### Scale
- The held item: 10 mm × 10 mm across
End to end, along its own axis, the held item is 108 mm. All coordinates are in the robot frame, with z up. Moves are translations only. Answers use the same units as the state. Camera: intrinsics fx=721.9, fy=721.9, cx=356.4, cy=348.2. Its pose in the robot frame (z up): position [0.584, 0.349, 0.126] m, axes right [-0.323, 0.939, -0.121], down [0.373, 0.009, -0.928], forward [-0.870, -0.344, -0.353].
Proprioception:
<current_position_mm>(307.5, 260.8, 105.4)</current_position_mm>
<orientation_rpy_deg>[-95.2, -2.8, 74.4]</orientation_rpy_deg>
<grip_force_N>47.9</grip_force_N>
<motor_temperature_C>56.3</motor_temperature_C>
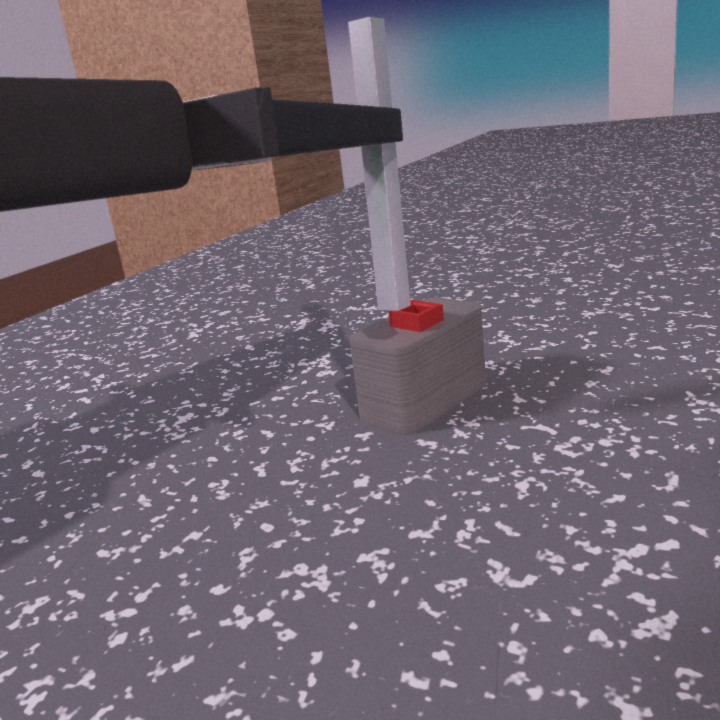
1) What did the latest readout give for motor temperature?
56.3 C
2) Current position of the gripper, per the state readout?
(307.5, 260.8, 105.4)
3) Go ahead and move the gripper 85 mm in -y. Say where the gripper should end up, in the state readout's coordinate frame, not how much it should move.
(307.5, 175.8, 105.4)
